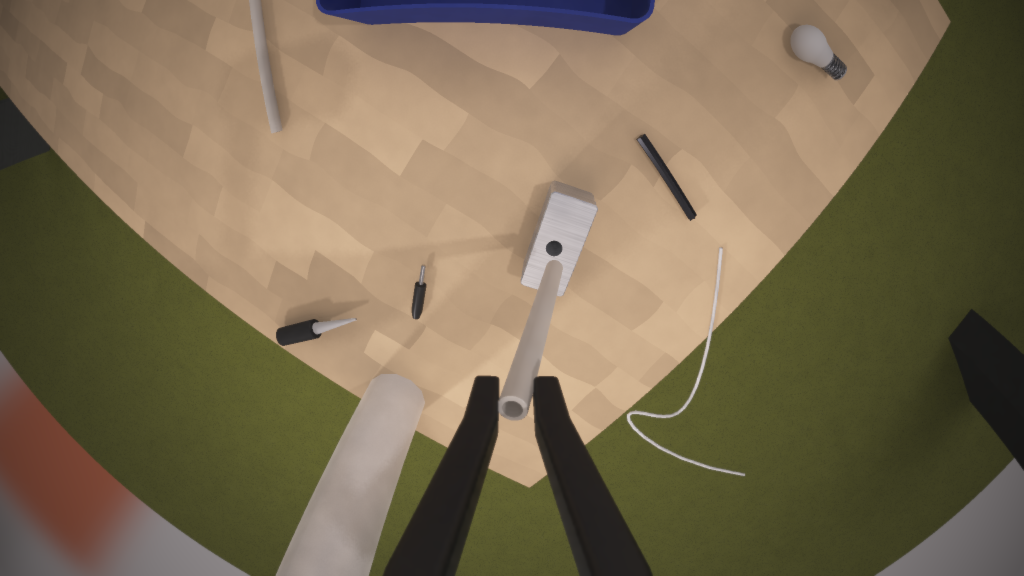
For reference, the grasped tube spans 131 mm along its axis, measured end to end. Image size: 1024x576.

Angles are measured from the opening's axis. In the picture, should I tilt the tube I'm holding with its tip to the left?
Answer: Yes
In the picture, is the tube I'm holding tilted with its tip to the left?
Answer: No
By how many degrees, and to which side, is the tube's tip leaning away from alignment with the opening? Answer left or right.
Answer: 6 degrees, right
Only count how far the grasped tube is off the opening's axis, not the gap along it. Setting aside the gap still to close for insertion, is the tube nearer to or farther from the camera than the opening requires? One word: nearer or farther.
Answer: nearer
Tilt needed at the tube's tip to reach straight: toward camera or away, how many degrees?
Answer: Toward, 5°
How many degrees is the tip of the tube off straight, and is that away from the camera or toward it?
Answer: 5°, away from the camera
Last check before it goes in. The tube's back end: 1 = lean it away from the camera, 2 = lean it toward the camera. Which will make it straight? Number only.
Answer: 1
